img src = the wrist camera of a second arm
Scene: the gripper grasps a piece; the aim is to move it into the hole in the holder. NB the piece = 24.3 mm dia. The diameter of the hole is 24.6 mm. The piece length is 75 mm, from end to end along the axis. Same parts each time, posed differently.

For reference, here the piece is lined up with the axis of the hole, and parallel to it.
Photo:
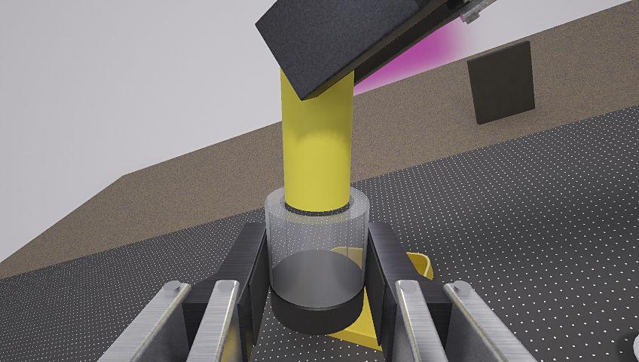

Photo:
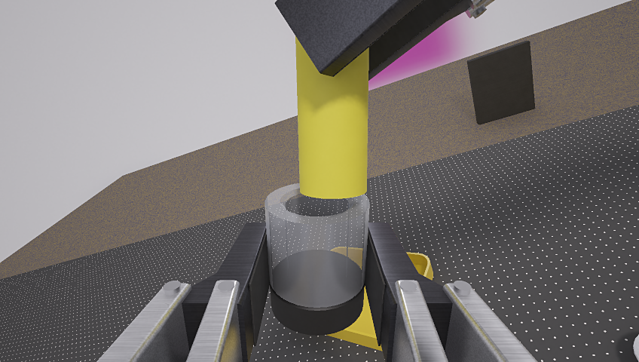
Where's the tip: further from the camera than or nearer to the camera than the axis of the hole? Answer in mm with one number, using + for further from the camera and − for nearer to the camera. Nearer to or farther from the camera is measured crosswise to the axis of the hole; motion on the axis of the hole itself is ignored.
-2.8
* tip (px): (333, 190)
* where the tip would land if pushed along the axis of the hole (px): (332, 203)
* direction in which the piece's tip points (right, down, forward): [0.02, 0.98, 0.21]
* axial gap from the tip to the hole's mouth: 5.1 mm

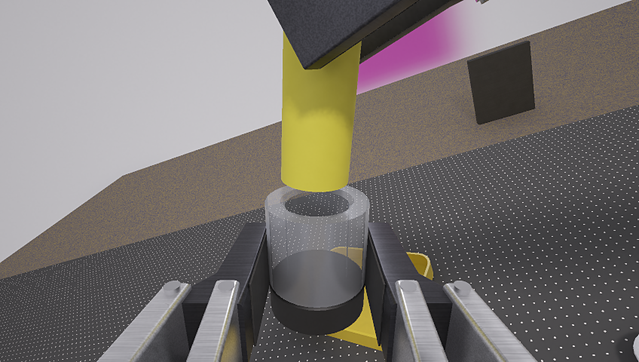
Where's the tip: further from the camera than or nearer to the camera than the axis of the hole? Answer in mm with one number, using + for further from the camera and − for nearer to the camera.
-2.1
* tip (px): (314, 178)
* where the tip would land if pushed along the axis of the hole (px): (314, 202)
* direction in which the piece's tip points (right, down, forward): [-0.05, 0.93, 0.37]
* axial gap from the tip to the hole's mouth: 9.3 mm

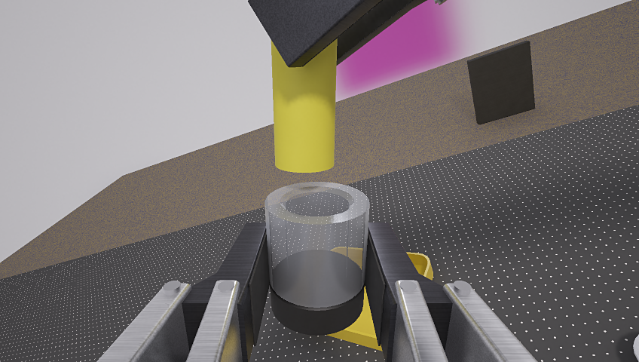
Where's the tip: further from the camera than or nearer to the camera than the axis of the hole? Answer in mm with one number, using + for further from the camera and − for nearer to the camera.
15.7
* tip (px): (304, 164)
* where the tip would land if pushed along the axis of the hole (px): (304, 185)
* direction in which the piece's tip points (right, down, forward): [-0.01, 0.95, 0.31]
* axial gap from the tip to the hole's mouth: 9.2 mm

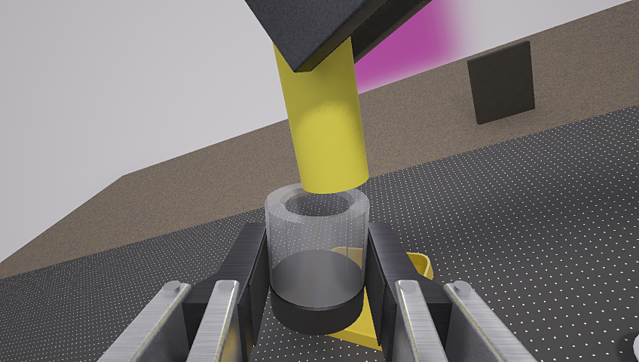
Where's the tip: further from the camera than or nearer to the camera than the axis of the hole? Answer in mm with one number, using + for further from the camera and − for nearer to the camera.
-2.5
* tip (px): (335, 180)
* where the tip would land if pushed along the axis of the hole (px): (334, 202)
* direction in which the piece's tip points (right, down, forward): [0.18, 0.93, 0.33]
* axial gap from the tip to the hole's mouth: 8.9 mm

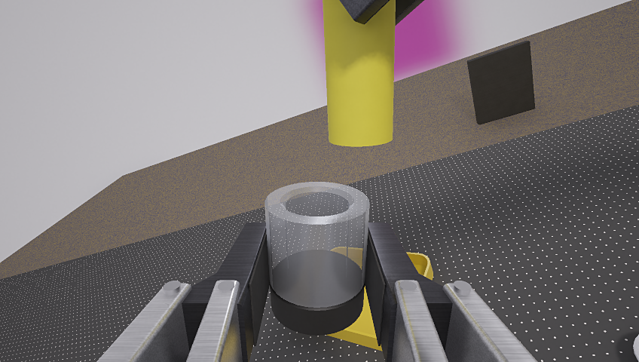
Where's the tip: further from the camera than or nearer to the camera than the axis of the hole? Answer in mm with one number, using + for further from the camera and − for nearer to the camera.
11.2
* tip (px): (360, 139)
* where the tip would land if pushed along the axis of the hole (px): (357, 189)
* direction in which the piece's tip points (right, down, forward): [0.06, 0.94, 0.33]
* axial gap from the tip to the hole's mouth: 21.1 mm

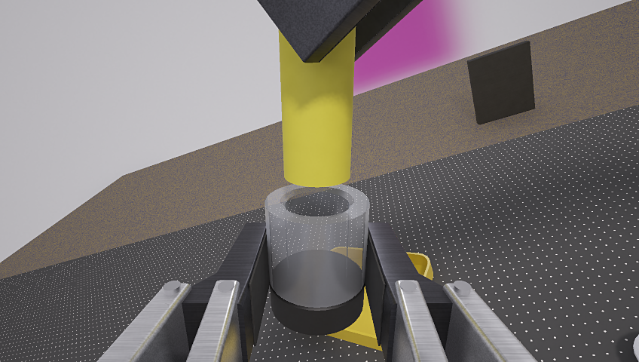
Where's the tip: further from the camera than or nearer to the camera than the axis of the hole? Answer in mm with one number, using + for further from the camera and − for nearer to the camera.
0.0
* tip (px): (317, 175)
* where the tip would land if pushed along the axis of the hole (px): (317, 199)
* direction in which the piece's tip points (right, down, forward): [0.00, 0.94, 0.35]
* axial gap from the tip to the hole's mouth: 9.9 mm
